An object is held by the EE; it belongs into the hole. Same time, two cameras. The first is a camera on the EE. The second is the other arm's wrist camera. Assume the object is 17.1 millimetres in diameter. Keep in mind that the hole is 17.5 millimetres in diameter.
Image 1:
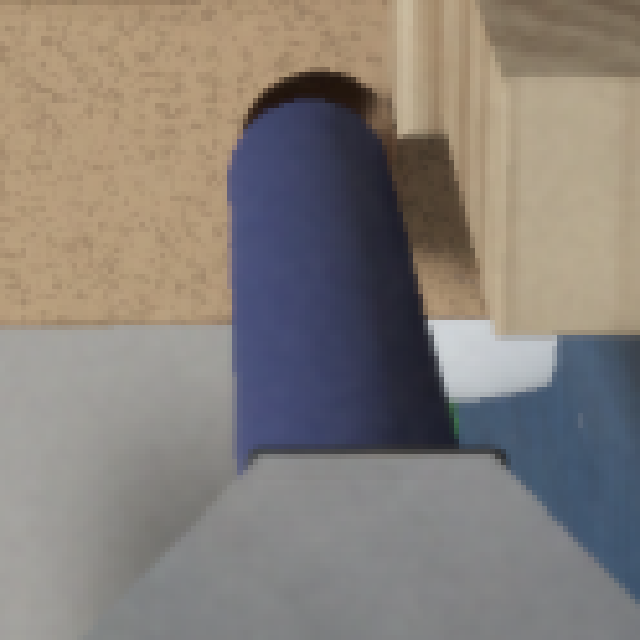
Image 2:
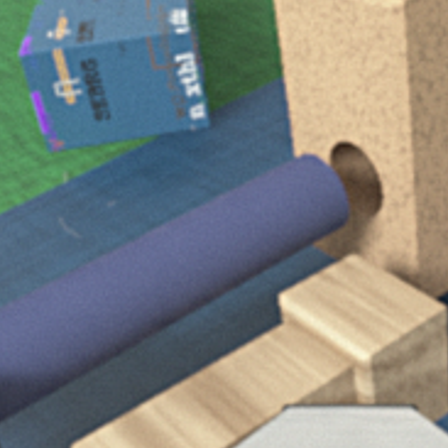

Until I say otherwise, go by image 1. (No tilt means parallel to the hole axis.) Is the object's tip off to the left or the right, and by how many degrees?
The left, 3°
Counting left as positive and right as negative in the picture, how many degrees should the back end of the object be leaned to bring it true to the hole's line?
3°
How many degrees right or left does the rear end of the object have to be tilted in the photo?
3° left.
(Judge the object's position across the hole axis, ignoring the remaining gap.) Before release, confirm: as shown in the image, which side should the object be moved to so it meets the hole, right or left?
Right
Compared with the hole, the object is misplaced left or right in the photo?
Left
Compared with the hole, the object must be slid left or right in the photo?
Right
